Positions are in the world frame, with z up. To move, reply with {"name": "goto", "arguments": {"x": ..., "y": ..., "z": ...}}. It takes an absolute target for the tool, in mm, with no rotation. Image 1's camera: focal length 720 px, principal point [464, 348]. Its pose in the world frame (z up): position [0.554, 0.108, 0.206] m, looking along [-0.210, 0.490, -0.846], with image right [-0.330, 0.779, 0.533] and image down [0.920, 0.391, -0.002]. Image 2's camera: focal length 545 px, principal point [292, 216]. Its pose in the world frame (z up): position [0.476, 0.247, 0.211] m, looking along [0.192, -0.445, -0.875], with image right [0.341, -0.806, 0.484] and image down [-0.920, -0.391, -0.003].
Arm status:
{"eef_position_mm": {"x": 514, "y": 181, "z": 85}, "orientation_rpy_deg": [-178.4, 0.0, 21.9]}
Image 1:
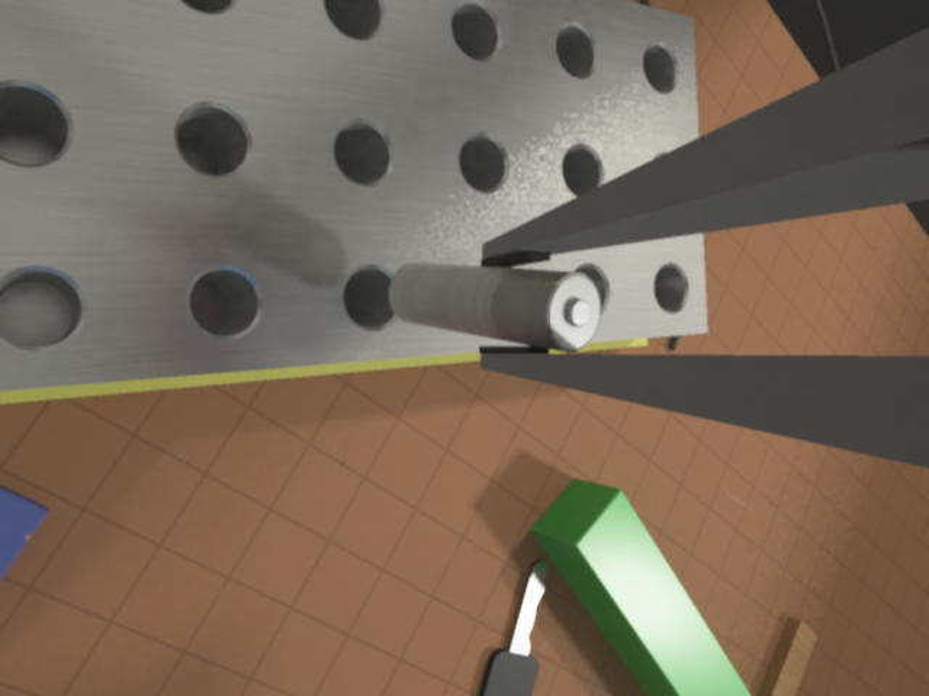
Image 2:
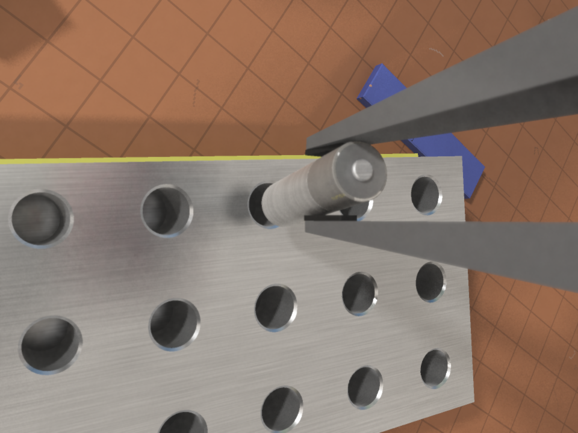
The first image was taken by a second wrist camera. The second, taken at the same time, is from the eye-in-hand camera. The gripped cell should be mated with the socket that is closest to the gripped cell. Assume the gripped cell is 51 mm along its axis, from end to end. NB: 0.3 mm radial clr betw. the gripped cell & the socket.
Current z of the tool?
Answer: 85
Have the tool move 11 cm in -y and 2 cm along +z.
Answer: {"name": "goto", "arguments": {"x": 514, "y": 71, "z": 105}}
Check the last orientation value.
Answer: [-178.4, 0.0, 21.9]
